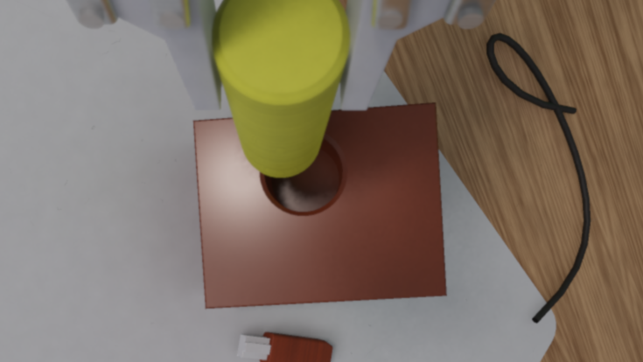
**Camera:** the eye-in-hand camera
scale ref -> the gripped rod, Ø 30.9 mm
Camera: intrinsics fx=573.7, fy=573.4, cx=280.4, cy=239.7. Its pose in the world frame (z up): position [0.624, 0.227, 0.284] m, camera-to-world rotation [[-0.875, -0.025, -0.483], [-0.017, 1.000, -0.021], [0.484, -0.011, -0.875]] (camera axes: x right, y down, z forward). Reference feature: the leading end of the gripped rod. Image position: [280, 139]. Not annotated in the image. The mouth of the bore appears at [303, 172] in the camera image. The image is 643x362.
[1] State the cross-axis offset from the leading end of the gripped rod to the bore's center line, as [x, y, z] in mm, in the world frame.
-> [-7.1, 10.0, 4.0]
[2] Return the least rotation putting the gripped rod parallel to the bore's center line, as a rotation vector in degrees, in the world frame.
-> [-4, 3, 3]
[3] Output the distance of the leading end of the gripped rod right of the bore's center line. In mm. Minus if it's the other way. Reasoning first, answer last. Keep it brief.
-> Tip at [280, 139], bore at [303, 172]
Gap along the axis ≈ 28.0 mm
Pushed straight in, it lands at [284, 148]
Its miss has a component of 18.4 px left
Scale that way ≈ 2.29 px/mm
Offset = 18.4 / 2.29 = 8.0 mm
Answer: -8.0
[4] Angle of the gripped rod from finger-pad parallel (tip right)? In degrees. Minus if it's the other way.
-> 0
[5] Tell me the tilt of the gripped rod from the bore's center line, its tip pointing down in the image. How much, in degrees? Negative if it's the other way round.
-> 5
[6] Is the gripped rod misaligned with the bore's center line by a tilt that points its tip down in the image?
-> Yes
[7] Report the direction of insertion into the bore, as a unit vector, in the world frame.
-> [-0.54, -0.05, -0.84]
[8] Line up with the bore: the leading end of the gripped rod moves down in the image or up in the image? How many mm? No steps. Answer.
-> Down, 10.2 mm
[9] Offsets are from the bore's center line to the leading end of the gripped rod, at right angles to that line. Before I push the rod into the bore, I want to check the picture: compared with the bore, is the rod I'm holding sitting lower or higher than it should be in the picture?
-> higher
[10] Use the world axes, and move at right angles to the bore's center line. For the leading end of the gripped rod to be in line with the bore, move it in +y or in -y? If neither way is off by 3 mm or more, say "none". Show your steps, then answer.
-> Move right ≈ 8.0 mm, along [-0.84, -0.01, 0.54]
Move down in the image ≈ 10.2 mm, along [-0.04, 1.00, -0.03]
y: 8.0 × -0.01 + 10.2 × 1.0 = 10.1 mm
Answer: +y
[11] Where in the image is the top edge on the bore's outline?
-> [303, 132]
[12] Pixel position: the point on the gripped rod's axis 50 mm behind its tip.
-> [280, 99]
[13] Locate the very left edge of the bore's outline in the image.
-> [263, 172]
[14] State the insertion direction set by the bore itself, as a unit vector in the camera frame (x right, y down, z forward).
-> [0.06, -0.03, 1.00]
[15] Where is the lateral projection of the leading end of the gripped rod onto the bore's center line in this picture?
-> [301, 165]
